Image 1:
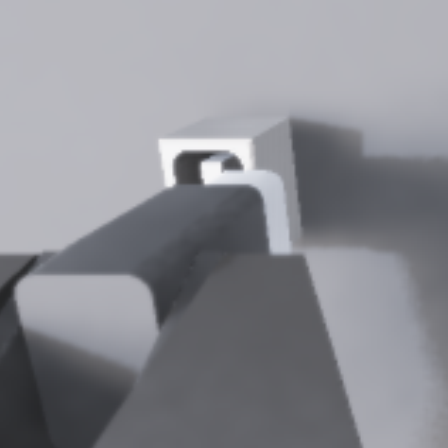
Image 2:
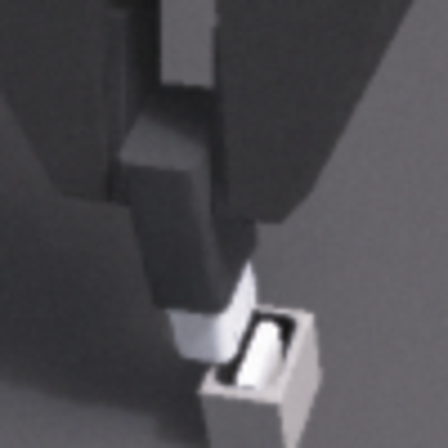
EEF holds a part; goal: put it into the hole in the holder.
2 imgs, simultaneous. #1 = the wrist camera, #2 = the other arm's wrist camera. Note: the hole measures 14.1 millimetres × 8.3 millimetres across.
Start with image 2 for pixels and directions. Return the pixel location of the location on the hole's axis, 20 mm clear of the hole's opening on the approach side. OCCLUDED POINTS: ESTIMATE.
(238, 239)

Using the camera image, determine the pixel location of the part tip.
(218, 324)

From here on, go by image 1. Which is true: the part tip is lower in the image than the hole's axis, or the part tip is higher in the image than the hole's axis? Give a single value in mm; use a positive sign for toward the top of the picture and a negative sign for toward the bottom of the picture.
-1.5

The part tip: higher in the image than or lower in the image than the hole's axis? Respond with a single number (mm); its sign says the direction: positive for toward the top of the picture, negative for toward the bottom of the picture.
-1.5

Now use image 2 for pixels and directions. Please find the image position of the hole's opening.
(256, 349)

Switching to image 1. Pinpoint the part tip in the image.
(256, 226)

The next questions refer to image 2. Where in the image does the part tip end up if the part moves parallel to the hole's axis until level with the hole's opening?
(220, 335)

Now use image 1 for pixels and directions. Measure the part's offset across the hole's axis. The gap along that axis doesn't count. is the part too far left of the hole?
no

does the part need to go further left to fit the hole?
yes

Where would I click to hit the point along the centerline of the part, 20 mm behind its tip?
(180, 295)

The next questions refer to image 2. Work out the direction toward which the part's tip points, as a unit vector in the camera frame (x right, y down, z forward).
[0.01, 0.65, 0.76]

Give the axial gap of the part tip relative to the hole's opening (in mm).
2.2

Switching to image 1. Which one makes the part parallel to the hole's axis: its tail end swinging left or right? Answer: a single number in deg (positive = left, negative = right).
1

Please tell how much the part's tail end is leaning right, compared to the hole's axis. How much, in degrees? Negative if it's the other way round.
1

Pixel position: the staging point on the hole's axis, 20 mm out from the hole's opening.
(126, 272)

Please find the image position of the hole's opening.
(214, 208)

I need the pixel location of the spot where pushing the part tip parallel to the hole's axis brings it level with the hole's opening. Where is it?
(262, 220)

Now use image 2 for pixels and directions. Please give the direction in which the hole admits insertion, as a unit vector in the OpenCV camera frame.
[0.00, 0.65, 0.76]

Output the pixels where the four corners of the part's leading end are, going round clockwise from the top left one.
(206, 285), (259, 293), (230, 365), (175, 357)

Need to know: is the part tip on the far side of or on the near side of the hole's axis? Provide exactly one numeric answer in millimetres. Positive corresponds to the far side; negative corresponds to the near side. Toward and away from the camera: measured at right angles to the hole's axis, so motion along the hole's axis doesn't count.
3.6

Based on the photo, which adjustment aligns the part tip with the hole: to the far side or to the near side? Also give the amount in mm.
3.6 mm to the near side
